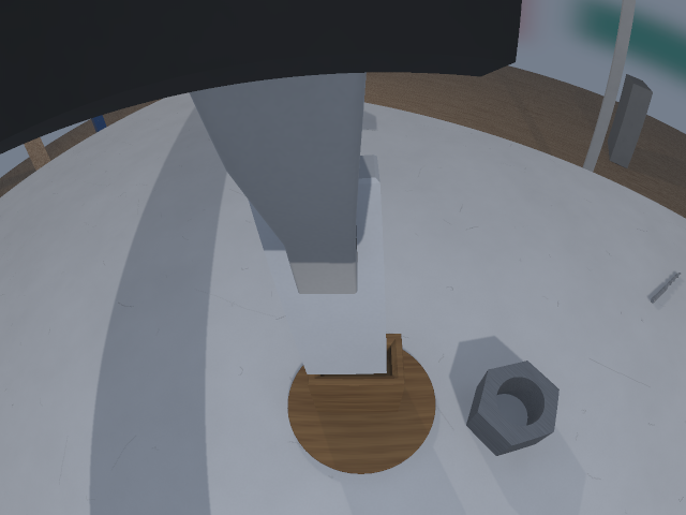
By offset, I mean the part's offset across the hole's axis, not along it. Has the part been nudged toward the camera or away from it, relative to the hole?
Toward it
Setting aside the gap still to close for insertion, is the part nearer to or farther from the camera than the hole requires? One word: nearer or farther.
nearer
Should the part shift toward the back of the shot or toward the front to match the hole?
Toward the back
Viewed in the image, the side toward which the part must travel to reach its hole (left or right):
Right
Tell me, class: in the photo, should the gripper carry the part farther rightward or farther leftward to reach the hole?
It should carry it farther rightward.
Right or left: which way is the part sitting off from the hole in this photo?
left
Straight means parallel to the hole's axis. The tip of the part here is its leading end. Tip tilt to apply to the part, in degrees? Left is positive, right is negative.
+3.0°
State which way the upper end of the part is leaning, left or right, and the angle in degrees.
Left, 3.0 degrees
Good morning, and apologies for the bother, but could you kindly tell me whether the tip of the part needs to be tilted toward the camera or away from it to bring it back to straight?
Away
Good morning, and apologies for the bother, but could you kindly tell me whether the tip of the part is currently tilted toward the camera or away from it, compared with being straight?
Toward
